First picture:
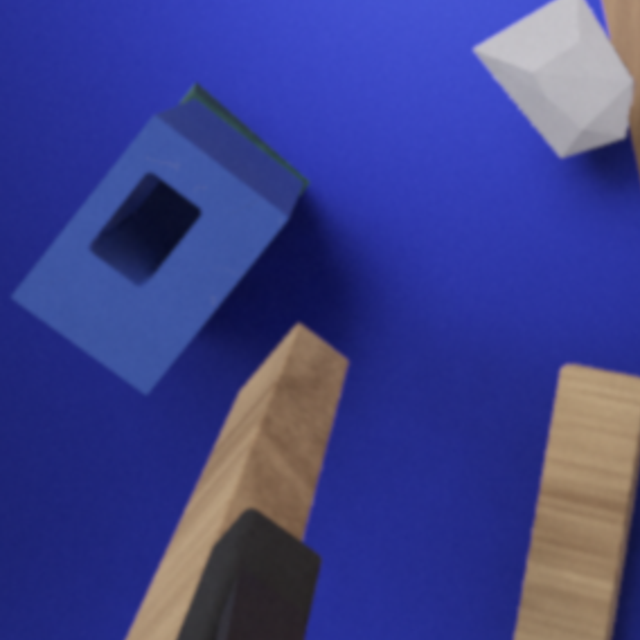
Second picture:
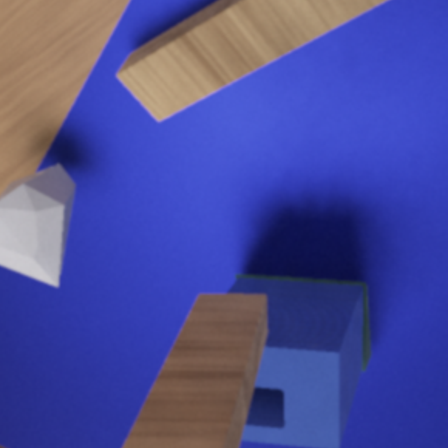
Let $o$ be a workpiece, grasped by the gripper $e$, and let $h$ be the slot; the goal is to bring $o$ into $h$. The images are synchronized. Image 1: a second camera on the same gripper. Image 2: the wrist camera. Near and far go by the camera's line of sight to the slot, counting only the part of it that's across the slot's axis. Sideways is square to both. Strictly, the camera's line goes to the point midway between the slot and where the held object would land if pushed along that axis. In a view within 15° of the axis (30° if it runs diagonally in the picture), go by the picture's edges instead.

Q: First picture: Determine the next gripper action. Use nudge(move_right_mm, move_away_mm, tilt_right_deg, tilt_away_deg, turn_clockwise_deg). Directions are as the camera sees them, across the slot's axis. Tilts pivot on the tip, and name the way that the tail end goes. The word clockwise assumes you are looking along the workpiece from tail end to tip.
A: nudge(-34.5, -6.3, 1, -8, 0)
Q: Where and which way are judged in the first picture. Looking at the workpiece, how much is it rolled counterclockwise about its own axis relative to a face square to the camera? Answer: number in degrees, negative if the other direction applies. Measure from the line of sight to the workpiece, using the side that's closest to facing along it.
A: -19
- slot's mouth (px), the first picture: (145, 230)
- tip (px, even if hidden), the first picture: (294, 375)
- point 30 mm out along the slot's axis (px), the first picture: (106, 265)
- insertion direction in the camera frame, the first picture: [-0.07, -0.14, 0.99]
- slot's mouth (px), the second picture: (252, 406)
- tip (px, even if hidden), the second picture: (233, 312)
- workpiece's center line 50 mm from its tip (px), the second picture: (192, 426)
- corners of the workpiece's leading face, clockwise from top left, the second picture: (201, 294), (264, 295), (265, 330), (203, 329)
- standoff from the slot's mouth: 15.2 mm
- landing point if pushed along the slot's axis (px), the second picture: (250, 288)
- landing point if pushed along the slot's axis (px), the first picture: (300, 350)
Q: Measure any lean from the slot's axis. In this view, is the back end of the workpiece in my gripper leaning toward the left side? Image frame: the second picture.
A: No
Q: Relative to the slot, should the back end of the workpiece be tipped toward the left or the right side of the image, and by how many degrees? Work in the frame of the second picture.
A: Toward the left side, 7 degrees
